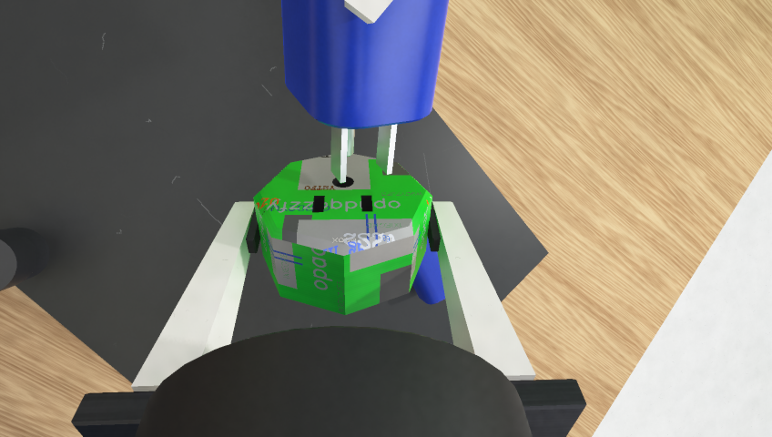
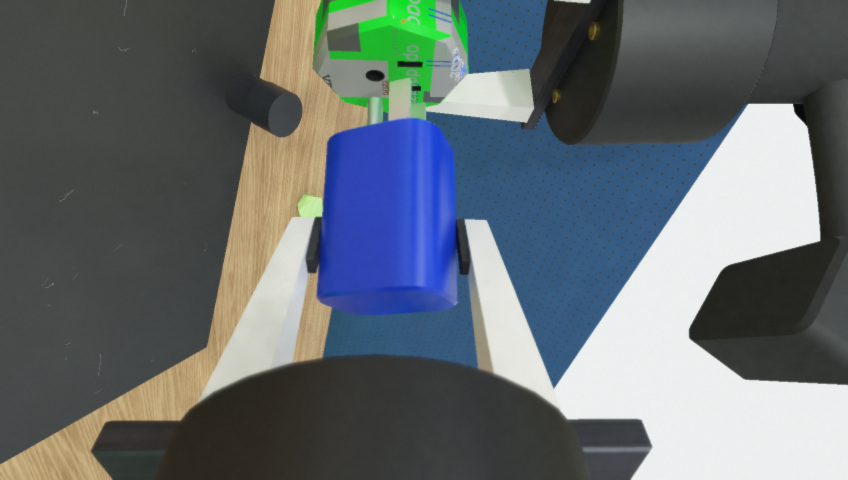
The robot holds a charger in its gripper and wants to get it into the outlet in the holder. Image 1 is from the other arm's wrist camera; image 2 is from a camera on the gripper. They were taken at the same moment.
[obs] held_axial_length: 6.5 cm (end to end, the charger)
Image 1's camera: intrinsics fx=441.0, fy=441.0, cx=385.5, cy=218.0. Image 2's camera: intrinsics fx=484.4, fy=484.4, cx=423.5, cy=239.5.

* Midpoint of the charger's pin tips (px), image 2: (392, 96)
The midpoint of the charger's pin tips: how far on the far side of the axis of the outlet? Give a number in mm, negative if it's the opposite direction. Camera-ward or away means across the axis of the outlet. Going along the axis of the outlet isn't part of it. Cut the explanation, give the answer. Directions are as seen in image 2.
-3
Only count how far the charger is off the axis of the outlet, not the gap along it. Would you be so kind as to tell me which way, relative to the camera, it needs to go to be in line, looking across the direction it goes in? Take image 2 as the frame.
Away from the camera
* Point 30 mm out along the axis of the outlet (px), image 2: (391, 162)
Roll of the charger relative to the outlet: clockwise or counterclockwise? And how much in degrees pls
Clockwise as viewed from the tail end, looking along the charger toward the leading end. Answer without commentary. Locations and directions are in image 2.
Counterclockwise, 23°
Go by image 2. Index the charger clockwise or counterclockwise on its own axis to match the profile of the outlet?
Clockwise
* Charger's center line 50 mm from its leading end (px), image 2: (389, 251)
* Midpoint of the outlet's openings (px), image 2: (393, 76)
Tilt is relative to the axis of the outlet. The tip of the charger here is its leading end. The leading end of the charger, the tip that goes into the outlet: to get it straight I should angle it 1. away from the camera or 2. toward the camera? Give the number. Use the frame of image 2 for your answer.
2
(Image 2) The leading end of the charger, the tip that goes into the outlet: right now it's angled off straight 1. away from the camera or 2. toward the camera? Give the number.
1
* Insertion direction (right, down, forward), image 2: [0.00, -0.96, 0.28]
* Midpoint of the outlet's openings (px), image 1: (343, 193)
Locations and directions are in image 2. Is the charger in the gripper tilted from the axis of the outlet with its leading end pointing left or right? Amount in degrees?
0°
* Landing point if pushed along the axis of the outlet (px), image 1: (353, 192)
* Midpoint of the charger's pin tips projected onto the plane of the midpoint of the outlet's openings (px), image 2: (393, 70)
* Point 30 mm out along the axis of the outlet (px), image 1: (340, 85)
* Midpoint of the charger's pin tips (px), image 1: (353, 163)
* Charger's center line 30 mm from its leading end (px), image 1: (359, 45)
